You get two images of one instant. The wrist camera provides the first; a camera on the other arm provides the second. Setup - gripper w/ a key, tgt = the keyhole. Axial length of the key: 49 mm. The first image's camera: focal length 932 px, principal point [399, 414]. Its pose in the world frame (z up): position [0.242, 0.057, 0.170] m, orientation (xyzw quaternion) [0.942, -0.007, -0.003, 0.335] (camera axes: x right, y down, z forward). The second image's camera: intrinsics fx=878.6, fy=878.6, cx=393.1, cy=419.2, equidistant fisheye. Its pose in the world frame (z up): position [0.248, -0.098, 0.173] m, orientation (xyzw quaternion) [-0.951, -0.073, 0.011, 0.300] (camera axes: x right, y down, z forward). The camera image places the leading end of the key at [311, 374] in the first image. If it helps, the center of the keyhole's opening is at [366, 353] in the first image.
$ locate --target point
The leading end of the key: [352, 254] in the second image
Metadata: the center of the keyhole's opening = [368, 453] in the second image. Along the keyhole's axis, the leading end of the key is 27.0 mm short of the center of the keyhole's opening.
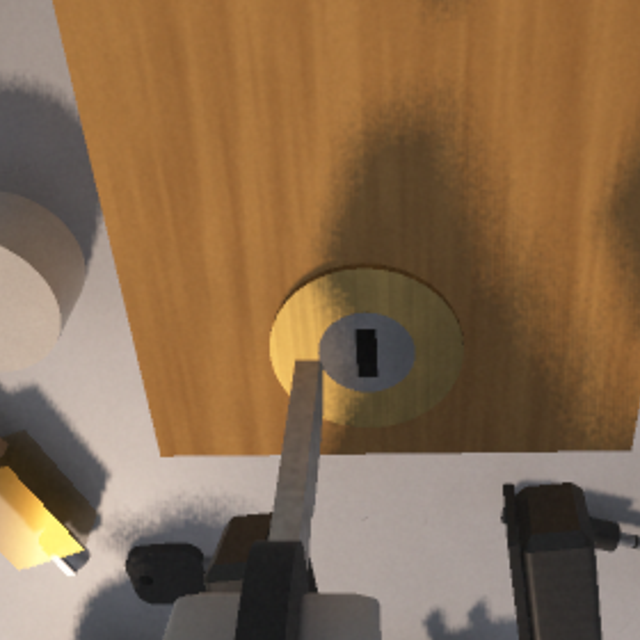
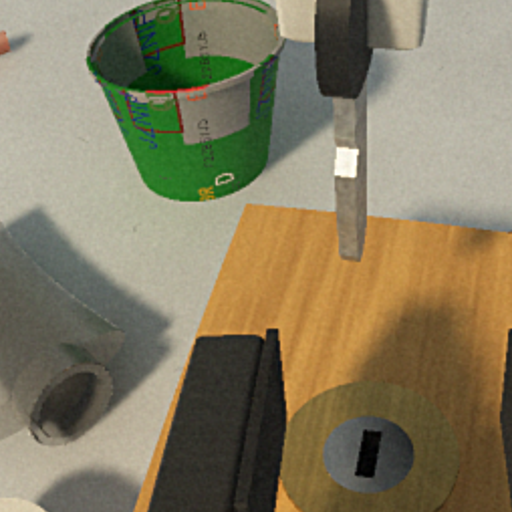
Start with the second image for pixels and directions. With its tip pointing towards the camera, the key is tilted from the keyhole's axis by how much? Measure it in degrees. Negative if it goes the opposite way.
-0.1
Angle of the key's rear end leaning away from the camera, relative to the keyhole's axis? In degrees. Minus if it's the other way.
-0.1
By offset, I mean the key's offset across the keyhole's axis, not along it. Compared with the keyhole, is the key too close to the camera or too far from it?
Too far
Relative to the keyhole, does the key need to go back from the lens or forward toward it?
Forward toward the lens, 17.0 mm.
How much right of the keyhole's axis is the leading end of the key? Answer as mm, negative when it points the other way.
-2.0
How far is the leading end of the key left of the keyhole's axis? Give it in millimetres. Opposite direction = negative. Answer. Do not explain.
2.0
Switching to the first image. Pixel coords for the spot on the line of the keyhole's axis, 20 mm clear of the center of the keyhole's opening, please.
[362, 441]
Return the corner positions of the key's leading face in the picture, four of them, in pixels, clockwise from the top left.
[299, 365], [322, 365], [323, 382], [300, 382]
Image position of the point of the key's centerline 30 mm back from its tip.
[287, 573]
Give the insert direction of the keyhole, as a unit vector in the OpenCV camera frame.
[0.00, -0.63, 0.78]
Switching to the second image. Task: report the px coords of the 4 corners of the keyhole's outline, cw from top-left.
[363, 429], [382, 432], [373, 478], [354, 476]
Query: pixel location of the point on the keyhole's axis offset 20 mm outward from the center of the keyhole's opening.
[368, 376]
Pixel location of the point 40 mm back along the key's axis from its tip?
[349, 12]
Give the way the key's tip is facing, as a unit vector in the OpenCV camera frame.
[-0.02, 0.57, 0.82]
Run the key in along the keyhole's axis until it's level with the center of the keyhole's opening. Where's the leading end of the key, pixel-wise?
[355, 369]
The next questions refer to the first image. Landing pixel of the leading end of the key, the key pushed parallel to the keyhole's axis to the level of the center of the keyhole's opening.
[326, 256]
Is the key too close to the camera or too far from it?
Too close
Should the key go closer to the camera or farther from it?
Farther
